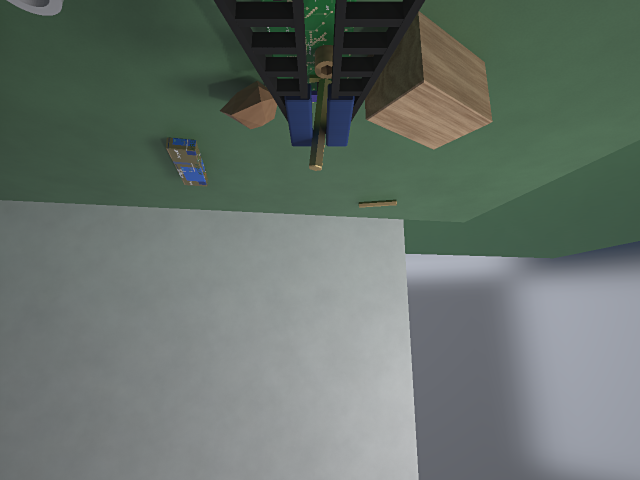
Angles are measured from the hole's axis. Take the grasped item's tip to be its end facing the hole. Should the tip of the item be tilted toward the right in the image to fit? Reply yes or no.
no
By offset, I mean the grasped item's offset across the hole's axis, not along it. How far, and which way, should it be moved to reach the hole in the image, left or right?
0.9 mm right
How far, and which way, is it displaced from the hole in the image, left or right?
0.9 mm left
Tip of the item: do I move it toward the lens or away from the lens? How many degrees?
Away from the lens, 3°
